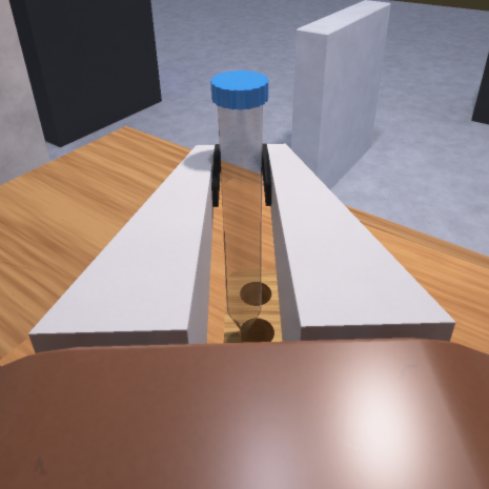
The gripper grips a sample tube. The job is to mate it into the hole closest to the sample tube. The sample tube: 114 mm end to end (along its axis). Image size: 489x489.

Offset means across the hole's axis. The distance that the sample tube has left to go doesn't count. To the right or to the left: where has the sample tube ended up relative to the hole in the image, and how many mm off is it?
To the left, 5.5 mm
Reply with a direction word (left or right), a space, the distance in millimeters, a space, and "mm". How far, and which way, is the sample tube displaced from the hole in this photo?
left 5.5 mm
